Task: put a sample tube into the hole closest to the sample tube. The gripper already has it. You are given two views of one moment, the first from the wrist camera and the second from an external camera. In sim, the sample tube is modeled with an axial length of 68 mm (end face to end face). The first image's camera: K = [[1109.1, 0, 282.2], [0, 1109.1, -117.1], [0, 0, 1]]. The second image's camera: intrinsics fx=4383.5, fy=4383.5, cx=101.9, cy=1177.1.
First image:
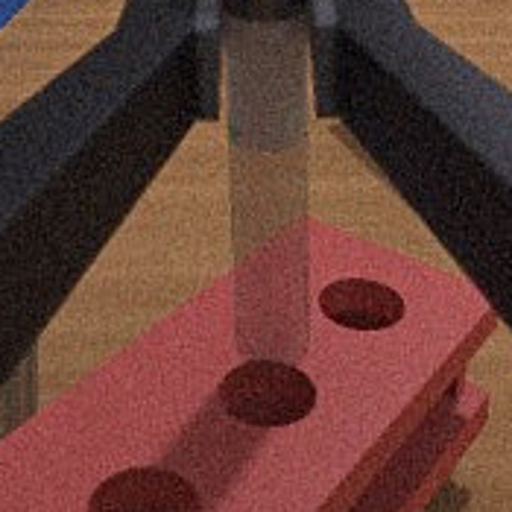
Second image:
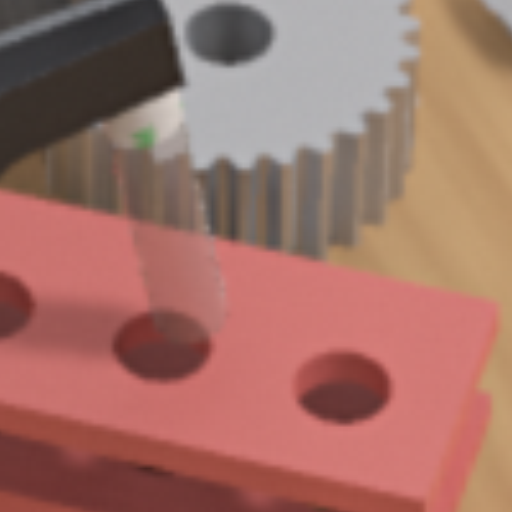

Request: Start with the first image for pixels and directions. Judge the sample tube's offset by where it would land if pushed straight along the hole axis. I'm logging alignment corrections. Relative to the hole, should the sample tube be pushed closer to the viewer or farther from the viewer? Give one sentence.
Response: It should be pushed closer to the viewer.
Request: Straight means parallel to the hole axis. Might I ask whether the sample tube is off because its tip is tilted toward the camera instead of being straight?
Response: No
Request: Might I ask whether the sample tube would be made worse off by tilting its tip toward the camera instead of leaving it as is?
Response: No
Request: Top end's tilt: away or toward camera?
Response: toward
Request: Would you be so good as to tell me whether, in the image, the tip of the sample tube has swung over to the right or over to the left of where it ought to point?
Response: It has swung 3° over to the right.
